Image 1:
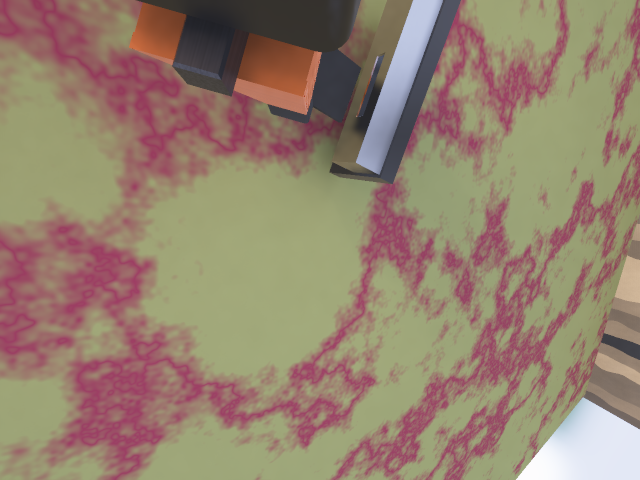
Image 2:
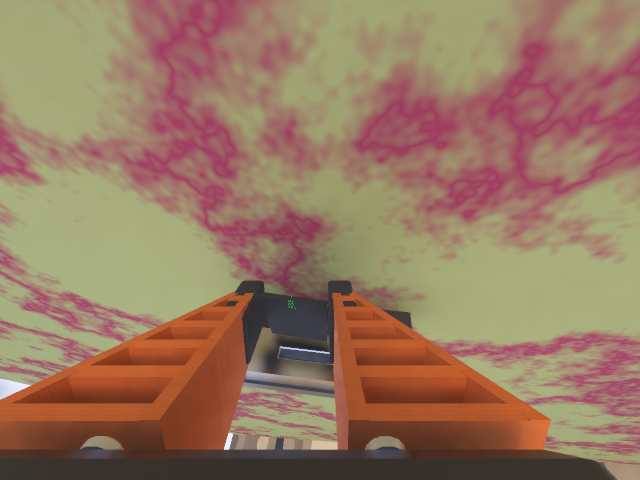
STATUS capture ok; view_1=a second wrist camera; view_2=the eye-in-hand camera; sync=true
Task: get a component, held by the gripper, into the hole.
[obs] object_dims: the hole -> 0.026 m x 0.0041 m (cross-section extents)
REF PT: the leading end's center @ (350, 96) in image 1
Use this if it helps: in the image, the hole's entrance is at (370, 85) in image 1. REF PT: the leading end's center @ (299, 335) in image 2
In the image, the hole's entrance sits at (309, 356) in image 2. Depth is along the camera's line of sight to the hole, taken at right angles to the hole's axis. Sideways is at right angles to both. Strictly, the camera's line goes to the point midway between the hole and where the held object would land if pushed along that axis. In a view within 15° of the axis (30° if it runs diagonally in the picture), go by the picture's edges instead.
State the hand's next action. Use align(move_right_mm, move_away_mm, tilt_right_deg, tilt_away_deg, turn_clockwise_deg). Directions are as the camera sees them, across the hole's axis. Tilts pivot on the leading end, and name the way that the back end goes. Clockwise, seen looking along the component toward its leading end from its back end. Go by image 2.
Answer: align(3.1, -8.1, 0, 0, -2)
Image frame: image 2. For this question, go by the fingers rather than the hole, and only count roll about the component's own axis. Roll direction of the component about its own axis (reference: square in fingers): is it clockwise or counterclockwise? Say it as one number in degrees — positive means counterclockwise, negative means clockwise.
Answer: -9.1
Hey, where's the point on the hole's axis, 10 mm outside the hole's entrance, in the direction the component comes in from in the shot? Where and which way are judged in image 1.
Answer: (353, 72)
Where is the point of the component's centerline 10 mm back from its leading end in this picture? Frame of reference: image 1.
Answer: (332, 84)
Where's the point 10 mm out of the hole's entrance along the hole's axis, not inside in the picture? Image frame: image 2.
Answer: (308, 347)
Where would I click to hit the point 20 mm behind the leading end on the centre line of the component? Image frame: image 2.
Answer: (296, 314)
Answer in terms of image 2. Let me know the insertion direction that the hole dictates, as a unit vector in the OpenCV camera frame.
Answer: [0.00, 0.65, 0.76]
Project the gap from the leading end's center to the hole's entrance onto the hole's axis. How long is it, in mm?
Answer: 3.6 mm
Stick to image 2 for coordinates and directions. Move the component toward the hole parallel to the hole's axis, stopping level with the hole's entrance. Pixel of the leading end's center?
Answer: (300, 338)
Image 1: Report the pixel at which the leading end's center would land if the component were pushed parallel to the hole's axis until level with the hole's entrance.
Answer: (356, 100)
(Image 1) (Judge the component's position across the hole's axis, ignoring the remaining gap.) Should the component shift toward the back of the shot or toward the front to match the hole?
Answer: Toward the front
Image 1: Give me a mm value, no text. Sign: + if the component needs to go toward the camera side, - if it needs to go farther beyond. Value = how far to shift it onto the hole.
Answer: 3.8
